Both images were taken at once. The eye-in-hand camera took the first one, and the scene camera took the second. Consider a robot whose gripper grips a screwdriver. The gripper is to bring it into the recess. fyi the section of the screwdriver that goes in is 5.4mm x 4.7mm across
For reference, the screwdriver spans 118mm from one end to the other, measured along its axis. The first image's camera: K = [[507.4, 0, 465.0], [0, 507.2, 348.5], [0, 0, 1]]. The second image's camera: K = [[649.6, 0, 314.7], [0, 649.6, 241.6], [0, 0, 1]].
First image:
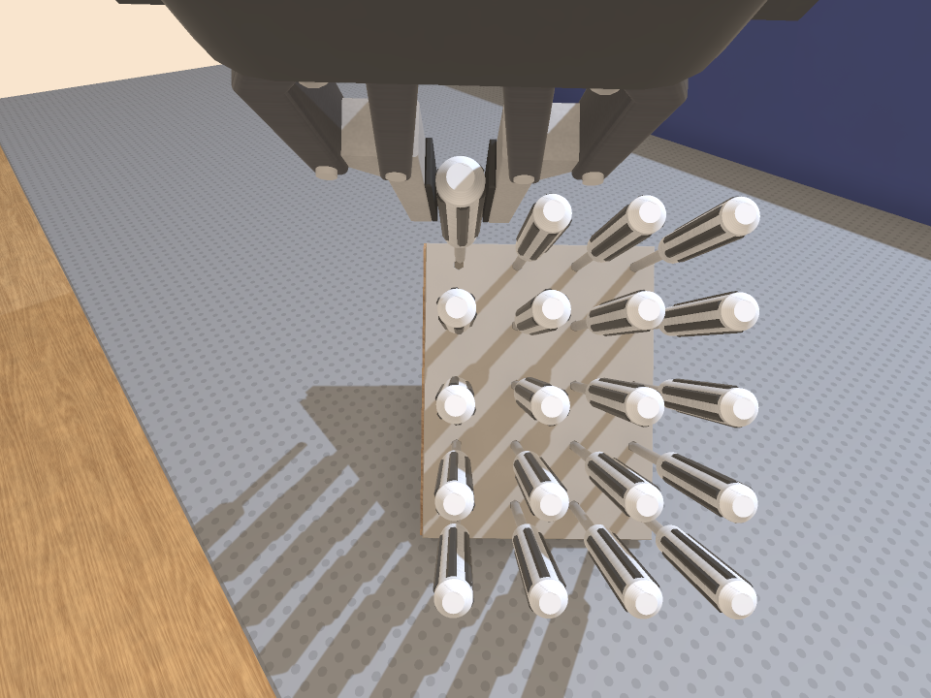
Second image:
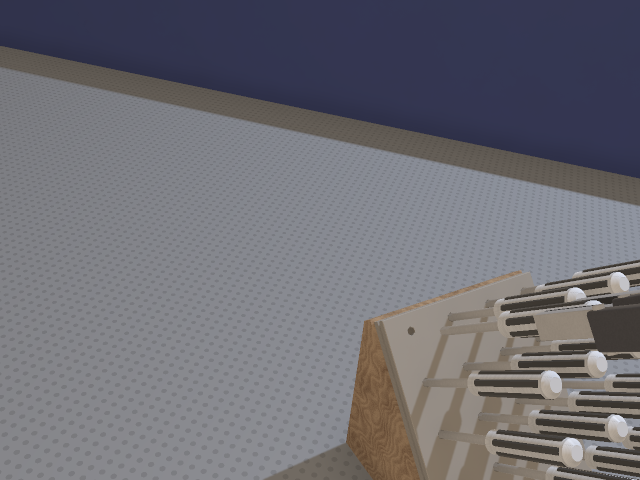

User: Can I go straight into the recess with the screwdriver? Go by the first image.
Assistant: Not yet. Move the screwdriver 0.0008 m left and 0.0023 m toward the top of the picture. Then push it straight in.
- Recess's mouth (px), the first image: (458, 264)
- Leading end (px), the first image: (460, 258)
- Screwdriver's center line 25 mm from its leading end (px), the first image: (460, 247)
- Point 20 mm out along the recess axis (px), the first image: (458, 258)
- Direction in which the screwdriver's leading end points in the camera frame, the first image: [-0.01, 0.01, 1.00]
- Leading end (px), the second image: (443, 331)
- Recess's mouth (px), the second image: (411, 331)
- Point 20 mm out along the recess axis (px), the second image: (429, 329)
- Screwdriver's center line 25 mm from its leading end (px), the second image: (469, 328)
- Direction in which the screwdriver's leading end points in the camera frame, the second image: [-0.41, 0.18, 0.89]
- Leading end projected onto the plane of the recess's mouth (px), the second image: (413, 334)
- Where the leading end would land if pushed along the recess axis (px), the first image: (460, 268)
